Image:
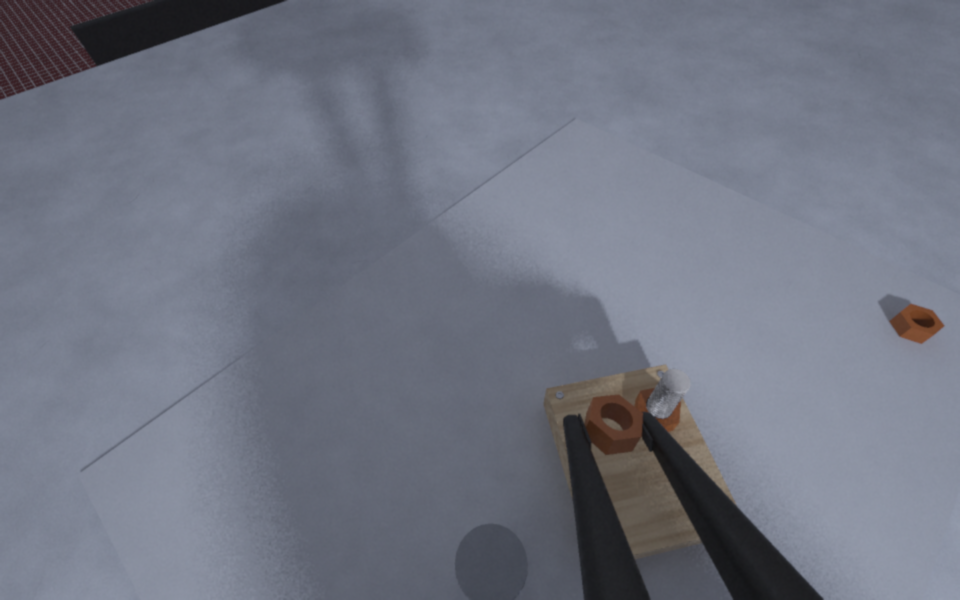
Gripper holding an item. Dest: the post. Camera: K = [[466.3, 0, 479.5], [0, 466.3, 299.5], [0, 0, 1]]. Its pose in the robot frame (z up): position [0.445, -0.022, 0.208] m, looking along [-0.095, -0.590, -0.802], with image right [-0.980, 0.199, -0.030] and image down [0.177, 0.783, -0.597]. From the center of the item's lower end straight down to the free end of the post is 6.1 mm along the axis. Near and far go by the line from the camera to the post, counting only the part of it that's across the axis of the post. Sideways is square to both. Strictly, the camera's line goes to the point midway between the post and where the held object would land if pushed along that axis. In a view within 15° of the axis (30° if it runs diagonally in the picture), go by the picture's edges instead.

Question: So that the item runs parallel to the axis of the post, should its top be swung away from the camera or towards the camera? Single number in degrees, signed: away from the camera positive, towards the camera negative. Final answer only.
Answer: -15.4

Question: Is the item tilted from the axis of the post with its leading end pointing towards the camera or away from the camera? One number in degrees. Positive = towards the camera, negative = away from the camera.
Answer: 15.4

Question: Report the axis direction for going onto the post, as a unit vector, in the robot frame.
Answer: [0.00, 0.00, -1.00]

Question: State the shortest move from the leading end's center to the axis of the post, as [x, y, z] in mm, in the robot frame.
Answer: [-38.7, -17.4, 0.0]

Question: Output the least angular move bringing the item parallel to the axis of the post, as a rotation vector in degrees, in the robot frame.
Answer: [-11, 11, 0]

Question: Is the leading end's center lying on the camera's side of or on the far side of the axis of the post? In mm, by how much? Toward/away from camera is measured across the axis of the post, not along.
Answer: Camera's side, 41 mm

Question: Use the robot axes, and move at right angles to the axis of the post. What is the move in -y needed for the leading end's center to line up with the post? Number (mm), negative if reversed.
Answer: 17

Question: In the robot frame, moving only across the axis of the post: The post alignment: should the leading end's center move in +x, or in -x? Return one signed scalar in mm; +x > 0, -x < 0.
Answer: -39
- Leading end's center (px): (608, 431)
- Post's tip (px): (676, 380)
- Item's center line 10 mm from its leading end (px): (616, 416)
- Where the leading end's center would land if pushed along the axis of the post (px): (605, 437)
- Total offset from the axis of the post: 42 mm
